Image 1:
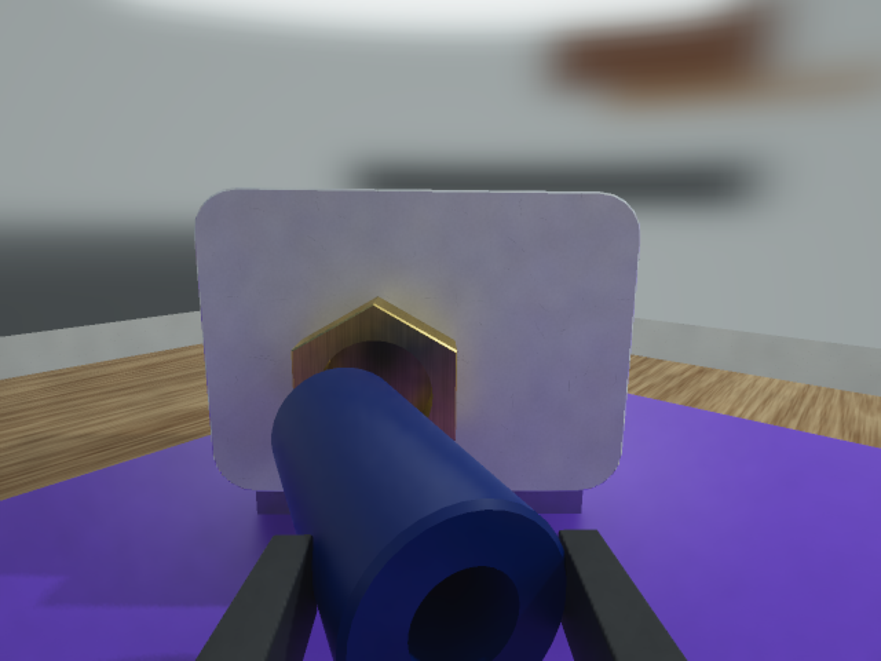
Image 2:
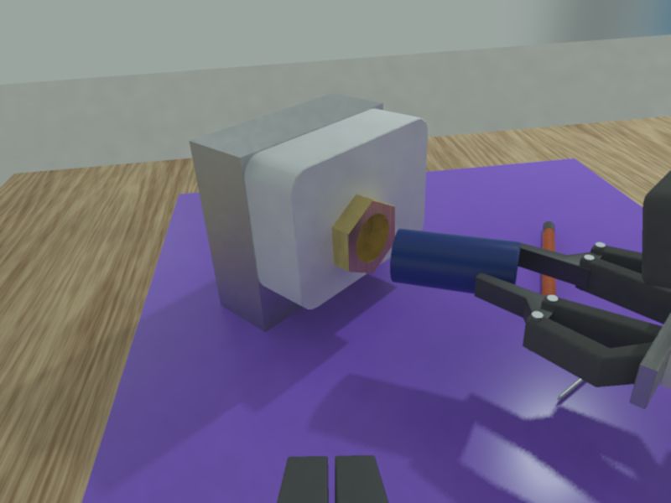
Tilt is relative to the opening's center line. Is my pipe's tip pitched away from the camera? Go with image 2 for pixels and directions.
No.
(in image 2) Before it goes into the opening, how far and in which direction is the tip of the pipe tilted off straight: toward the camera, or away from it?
17° toward the camera
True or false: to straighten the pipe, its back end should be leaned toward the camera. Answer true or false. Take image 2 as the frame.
true
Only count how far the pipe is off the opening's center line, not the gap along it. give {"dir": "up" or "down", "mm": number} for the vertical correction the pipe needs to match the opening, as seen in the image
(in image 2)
{"dir": "up", "mm": 4}
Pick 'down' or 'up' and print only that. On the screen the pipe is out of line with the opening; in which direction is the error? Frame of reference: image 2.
down
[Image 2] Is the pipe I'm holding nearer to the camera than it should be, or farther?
It's nearer than it should be.
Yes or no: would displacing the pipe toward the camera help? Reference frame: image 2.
No
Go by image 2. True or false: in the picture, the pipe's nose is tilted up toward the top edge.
False
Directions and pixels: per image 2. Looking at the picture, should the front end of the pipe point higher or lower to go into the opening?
higher
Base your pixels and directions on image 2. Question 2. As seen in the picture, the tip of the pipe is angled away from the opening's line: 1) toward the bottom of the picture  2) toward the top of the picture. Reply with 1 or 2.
1
